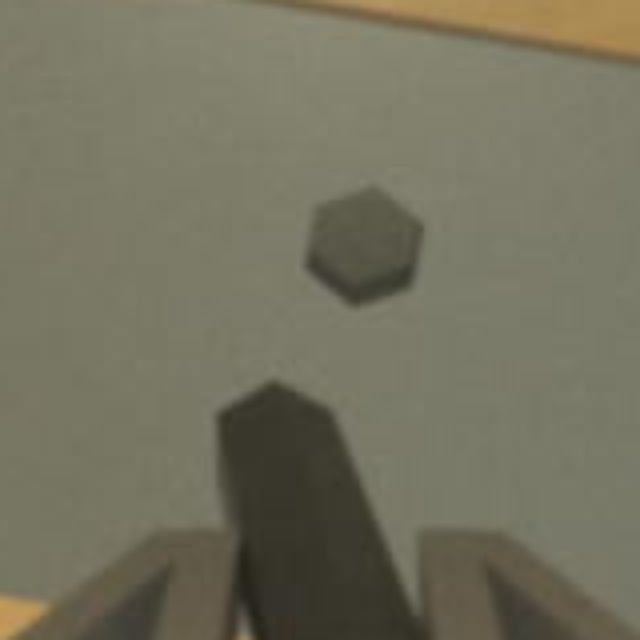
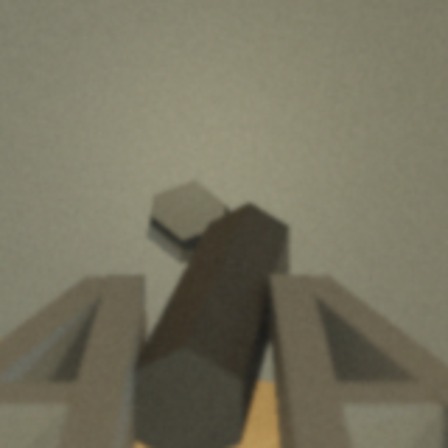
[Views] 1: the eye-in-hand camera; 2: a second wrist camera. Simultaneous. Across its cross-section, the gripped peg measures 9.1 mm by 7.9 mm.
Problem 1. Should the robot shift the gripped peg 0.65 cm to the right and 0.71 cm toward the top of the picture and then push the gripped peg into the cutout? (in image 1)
No. Swing the gripped peg's tail end 8° to the left and 2° toward the top of the picture, pivoting on its leading end. Turn it 10° clockwise, as seen from its tail end. Then make that move, and push it straight in.
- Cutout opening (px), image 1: (364, 247)
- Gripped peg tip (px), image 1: (273, 443)
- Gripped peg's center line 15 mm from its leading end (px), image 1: (300, 529)
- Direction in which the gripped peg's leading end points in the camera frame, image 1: [-0.14, -0.20, 0.97]
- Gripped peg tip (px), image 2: (248, 247)
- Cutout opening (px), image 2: (188, 222)
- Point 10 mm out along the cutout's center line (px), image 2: (186, 250)
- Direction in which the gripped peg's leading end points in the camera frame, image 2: [0.14, -0.12, 0.98]
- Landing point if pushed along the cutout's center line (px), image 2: (242, 163)
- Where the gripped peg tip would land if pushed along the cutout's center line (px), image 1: (285, 332)
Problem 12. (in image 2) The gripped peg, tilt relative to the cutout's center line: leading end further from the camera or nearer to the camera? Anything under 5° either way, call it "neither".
neither
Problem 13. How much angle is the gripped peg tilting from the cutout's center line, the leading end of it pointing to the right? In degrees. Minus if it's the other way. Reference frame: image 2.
8
